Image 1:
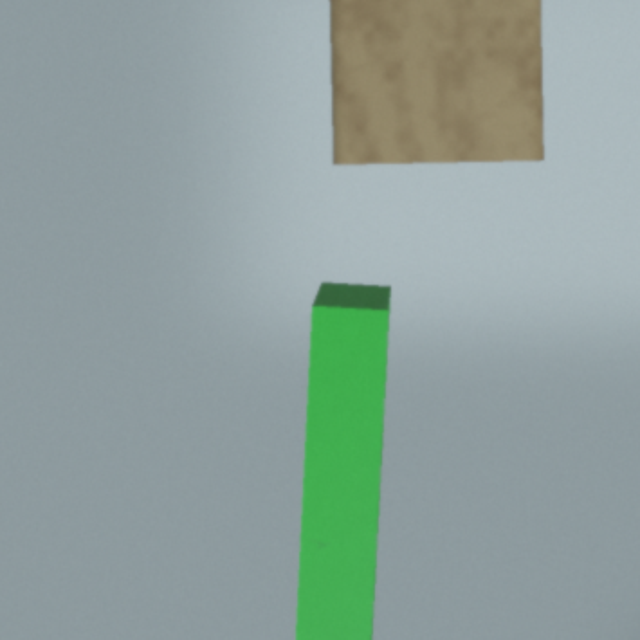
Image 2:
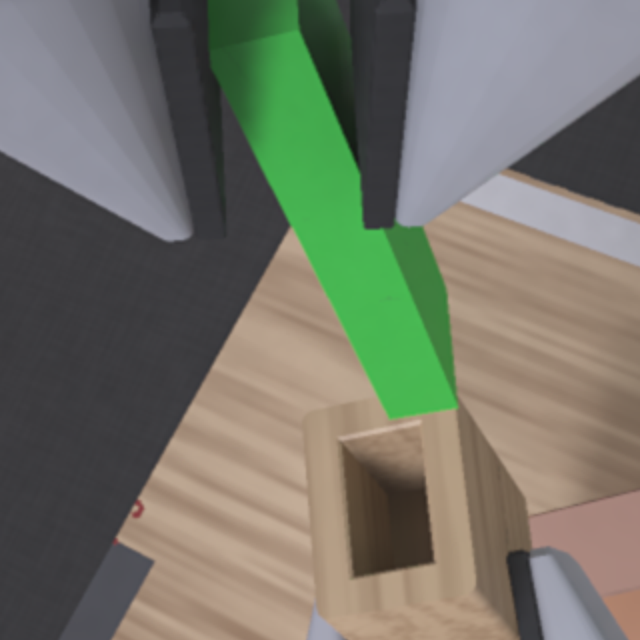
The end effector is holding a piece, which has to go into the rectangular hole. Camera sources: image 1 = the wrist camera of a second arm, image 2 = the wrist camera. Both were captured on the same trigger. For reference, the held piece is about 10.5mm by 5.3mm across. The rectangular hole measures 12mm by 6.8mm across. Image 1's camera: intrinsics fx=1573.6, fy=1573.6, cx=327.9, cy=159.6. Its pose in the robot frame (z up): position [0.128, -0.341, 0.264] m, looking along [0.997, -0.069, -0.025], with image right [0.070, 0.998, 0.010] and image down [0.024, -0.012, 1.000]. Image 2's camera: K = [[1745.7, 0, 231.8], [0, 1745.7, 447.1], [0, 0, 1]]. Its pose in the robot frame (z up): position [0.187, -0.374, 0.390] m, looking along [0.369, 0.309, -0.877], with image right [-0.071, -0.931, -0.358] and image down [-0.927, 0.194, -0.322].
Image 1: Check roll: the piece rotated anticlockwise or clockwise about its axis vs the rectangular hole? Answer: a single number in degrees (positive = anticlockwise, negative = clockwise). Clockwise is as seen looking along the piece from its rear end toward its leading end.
-1
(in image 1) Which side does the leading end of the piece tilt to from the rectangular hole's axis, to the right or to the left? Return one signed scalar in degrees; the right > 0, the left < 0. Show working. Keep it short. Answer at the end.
Leading end at (353, 295)
20 mm back along its center line: (339, 564)
If it were straight, that would be at (359, 570)
The difference has a component of 20.1 px to the left
At about 13.69 px/mm, that's 20.1 / 13.69 = 1.5 mm
Its rear end leans asin(1.5 / 20) = 4° that way, so its leading end points to the right
Answer: 4
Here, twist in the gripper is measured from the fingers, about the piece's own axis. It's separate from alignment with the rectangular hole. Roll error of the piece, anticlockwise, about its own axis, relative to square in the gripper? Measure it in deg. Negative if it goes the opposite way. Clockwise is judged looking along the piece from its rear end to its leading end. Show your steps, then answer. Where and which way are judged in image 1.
Across its leading end, its midline runs from (316, 293) to (389, 297)
Square in the fingers, that would run from (316, 293) to (389, 297)
So it's rolled about 0°
Answer: 0
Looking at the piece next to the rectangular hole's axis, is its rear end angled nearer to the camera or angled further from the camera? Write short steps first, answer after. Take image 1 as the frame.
Leading end at (353, 295)
20 mm back along its center line: (339, 564)
If it were straight, that would be at (359, 570)
The difference has a component of 4.5 px further from the camera
At about 3.91 px/mm, that's 4.5 / 3.91 = 1.2 mm
Its rear end leans asin(1.2 / 20) = 3° that way, so its leading end points nearer to the camera
Answer: further
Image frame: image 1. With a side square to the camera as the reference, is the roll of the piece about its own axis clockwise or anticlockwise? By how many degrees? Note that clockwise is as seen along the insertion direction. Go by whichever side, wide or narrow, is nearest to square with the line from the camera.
2° anticlockwise
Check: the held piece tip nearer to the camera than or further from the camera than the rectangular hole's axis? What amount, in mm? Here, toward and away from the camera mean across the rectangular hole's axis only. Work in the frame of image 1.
7.3 mm further
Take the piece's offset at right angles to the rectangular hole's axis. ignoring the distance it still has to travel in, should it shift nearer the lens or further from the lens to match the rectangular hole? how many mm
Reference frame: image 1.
nearer the lens, 7.3 mm
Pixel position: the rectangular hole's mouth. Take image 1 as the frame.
(438, 159)
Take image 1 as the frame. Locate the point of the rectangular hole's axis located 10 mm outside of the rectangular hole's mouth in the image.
(441, 307)
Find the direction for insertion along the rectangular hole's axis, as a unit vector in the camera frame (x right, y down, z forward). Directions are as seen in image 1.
[-0.02, -1.00, -0.02]
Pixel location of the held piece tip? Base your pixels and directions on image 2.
(418, 353)
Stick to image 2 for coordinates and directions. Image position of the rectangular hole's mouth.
(385, 499)
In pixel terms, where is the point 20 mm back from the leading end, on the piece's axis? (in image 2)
(355, 210)
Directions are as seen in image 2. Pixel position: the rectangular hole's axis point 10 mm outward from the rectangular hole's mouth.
(347, 453)
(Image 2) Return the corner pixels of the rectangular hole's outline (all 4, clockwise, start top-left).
(340, 439), (418, 423), (433, 561), (352, 576)
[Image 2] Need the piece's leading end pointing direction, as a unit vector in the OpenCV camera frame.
[0.30, 0.43, 0.85]
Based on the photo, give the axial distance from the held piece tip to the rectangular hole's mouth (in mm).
9.9
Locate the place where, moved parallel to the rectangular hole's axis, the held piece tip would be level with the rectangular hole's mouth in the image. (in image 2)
(452, 403)
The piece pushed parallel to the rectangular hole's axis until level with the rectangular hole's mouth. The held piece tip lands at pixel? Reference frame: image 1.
(350, 158)
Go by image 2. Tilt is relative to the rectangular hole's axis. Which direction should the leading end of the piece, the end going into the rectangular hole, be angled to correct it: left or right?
right
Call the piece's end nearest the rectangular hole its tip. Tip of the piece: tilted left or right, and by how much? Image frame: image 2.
Left by 4°
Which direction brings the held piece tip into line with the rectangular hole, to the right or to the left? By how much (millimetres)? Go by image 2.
5.9 mm left
